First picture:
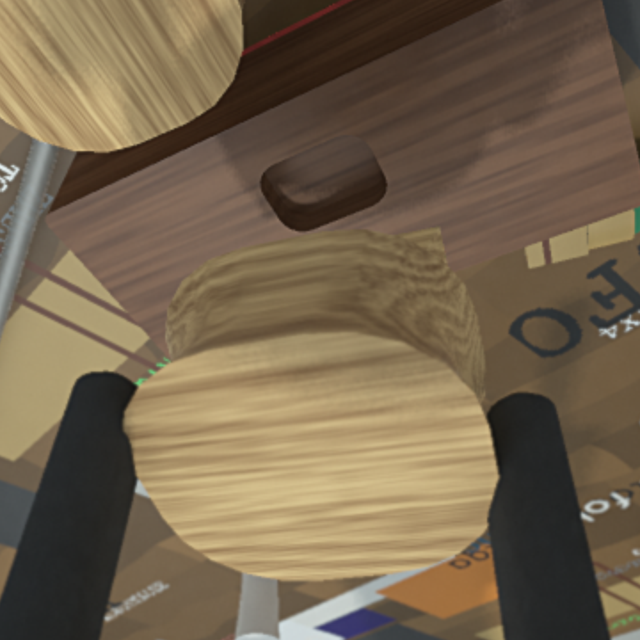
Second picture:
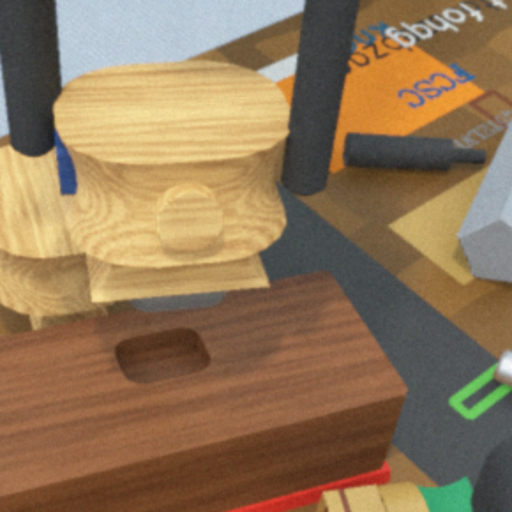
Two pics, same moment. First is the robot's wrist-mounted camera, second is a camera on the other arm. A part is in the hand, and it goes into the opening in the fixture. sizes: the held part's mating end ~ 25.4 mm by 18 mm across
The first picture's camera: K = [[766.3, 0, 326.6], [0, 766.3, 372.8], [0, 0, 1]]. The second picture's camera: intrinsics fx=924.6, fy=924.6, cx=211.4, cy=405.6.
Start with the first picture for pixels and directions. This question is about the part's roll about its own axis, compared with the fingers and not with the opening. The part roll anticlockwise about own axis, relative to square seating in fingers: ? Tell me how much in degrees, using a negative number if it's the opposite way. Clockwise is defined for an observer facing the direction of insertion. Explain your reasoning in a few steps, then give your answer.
Across its tip, its midline runs from (278, 295) to (398, 273)
Square in the fingers, that would run from (276, 279) to (399, 290)
So it's rolled about 18° anticlockwise
Answer: 18

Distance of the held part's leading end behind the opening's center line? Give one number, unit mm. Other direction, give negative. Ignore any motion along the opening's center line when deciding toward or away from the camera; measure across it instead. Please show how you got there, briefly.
The first picture: tip at (337, 284), opening at (323, 186)
The second picture: tip at (175, 289), opening at (162, 354)
Let g be the gap along the axis, d the offset away from the first picture's camera, and s the offset to the right in the first picture
s ≈ 3.6 mm
In the first picture it looks 18.5 mm out along the axis: 0.54 g + 0.84 d - 0.02 s = 18.5
In the second picture it looks 17.1 mm out along the axis: 0.7 g - 0.71 d - 0.11 s = 17.1
Solving: g = 28.7 mm, d = 3.7 mm
Answer: 3.7

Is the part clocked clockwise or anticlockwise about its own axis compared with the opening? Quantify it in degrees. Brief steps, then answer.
Across its tip, its midline runs from (278, 295) to (398, 273)
Matched to the opening, that would run from (283, 304) to (394, 263)
So it's rolled about 11° clockwise
Answer: Clockwise, 11°

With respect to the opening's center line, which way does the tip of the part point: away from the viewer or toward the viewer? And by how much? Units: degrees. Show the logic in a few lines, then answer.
Tip at (337, 284)
30 mm back along its center line: (324, 386)
If it were straight, that would be at (334, 399)
The difference has a component of 12.2 px toward the viewer
At about 4.01 px/mm, that's 12.2 / 4.01 = 3.0 mm
Its back end leans asin(3.0 / 30) = 6° that way, so its tip points away from the viewer
Answer: Away, 6°

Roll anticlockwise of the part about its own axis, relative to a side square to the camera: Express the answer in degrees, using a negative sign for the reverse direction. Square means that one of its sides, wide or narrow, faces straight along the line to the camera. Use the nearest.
21

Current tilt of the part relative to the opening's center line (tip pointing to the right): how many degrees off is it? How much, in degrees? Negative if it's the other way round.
3
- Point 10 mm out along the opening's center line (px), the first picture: (322, 212)
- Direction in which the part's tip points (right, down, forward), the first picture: [0.08, -0.65, 0.76]
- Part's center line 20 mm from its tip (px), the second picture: (174, 223)
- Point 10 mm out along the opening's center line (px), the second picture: (163, 330)
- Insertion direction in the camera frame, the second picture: [-0.06, 0.66, 0.75]
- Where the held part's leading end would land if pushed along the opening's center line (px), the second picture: (173, 365)
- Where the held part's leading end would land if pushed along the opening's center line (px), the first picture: (339, 200)

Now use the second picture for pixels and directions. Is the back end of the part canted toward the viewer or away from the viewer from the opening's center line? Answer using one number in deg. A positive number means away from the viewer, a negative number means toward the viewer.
6

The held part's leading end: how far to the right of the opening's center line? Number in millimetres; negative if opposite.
3.1
